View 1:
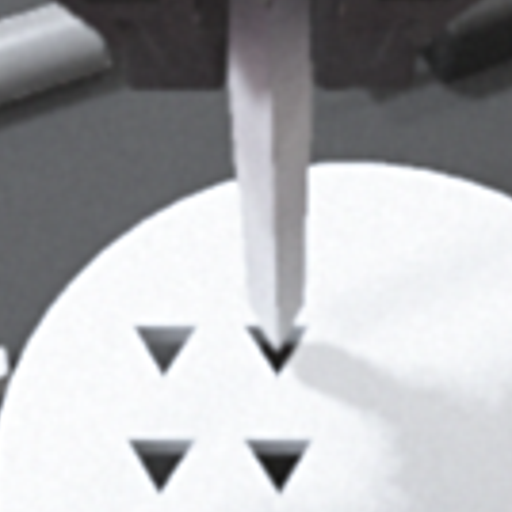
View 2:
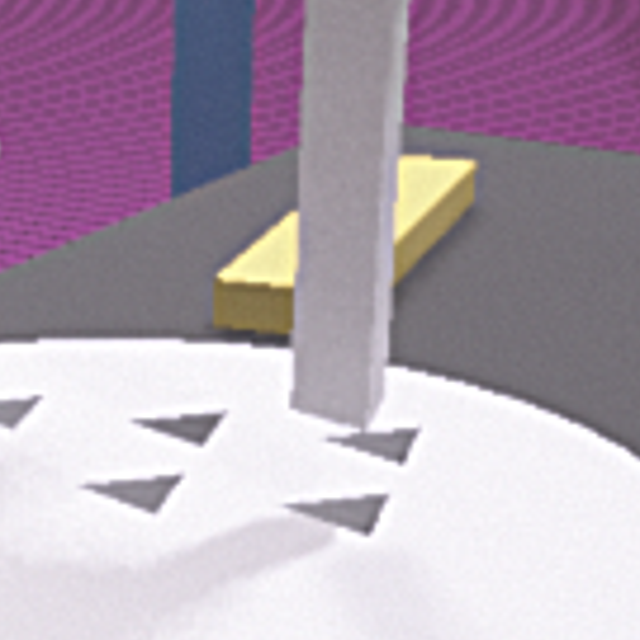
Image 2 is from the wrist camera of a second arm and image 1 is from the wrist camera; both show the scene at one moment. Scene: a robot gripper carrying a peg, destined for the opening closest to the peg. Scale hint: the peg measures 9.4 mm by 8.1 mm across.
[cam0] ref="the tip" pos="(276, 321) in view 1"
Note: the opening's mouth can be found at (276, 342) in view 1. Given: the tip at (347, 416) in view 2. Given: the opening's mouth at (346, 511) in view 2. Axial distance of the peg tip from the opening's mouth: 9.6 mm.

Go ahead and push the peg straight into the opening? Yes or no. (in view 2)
Yes. It's lined up and straight, so guide it straight in.
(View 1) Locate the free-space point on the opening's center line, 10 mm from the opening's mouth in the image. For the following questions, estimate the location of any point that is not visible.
(276, 318)
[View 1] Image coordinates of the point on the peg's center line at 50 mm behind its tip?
(272, 150)
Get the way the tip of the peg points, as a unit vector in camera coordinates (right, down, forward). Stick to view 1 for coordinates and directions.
[0.00, 0.67, 0.75]
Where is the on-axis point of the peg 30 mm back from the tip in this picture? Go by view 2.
(363, 93)
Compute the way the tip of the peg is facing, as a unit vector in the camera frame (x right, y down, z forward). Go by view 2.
[0.04, 0.89, 0.45]
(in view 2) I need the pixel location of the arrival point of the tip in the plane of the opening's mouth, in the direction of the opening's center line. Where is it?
(342, 510)
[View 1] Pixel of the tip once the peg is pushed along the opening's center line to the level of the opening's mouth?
(276, 344)
